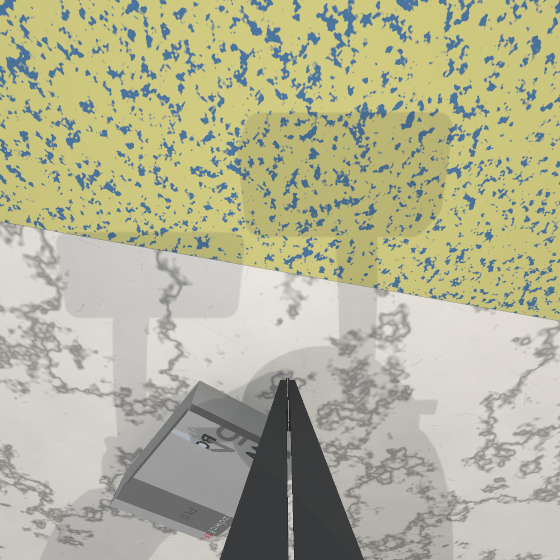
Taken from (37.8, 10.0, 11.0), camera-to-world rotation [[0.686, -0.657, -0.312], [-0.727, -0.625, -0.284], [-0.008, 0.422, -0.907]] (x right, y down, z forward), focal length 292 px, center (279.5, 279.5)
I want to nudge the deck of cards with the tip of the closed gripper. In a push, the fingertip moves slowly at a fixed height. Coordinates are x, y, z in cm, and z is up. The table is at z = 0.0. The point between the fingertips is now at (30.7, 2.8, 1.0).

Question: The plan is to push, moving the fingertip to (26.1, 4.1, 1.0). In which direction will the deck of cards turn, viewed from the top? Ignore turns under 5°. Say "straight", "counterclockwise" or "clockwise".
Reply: counterclockwise

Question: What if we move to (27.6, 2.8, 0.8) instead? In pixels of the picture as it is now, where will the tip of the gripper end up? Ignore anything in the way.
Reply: (244, 418)

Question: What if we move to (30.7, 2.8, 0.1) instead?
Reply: (287, 374)
